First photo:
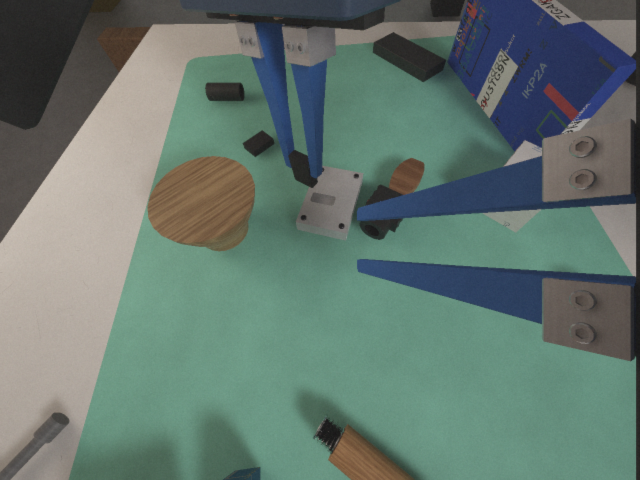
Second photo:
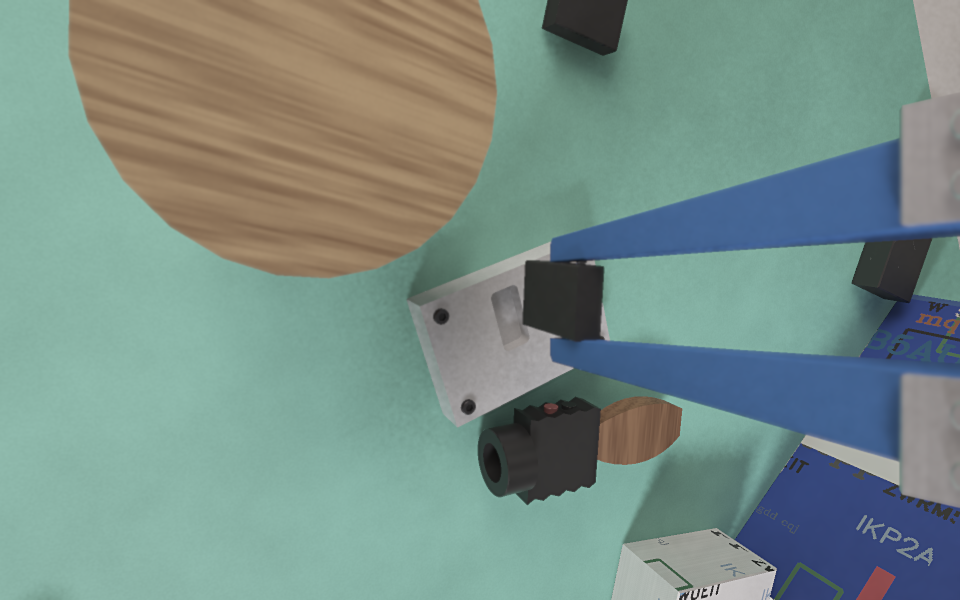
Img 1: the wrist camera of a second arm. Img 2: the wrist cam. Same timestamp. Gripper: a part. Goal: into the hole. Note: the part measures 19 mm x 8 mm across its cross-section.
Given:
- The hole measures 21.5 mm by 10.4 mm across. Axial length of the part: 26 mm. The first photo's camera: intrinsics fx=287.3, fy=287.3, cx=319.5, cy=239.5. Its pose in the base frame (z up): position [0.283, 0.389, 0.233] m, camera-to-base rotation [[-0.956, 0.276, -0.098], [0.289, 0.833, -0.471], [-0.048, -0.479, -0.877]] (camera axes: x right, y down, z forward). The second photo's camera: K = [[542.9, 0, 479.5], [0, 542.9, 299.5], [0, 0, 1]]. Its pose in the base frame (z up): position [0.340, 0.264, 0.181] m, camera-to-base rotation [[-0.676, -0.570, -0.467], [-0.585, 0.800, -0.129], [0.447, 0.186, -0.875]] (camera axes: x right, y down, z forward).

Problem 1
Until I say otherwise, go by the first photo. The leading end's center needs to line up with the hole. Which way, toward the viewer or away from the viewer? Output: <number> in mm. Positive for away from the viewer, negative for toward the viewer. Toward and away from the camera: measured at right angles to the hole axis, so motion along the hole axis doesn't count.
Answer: -5
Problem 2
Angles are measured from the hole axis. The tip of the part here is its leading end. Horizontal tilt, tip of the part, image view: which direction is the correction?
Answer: Left
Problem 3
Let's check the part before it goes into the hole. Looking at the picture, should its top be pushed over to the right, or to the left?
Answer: Right
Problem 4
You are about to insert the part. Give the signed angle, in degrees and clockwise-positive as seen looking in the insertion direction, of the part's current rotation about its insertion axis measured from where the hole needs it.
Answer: +20°
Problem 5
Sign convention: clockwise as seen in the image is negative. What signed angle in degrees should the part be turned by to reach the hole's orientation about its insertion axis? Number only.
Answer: 20
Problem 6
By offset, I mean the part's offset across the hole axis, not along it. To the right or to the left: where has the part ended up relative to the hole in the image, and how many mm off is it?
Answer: To the left, 13 mm
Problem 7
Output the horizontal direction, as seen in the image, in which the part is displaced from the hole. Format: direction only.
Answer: left
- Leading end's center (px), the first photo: (306, 180)
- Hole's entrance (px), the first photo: (323, 199)
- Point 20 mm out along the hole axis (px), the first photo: (322, 184)
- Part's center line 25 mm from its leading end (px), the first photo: (300, 158)
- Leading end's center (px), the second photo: (535, 292)
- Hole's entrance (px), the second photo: (510, 318)
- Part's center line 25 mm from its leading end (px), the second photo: (586, 303)
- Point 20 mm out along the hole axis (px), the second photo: (543, 332)
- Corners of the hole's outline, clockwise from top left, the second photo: (489, 294), (516, 283), (530, 340), (505, 352)
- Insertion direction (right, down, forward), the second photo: [-0.45, -0.19, 0.87]
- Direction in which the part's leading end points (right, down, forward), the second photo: [-0.42, -0.12, 0.90]
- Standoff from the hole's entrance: 21 mm
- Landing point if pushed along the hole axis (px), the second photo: (500, 281)
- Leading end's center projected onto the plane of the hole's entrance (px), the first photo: (308, 196)
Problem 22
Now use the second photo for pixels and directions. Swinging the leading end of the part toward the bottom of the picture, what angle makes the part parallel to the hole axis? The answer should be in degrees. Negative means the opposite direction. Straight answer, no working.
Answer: -3
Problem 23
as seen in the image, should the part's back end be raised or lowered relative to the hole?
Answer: it should be lowered.
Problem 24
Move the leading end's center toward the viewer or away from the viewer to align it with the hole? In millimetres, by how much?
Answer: Away, 9 mm
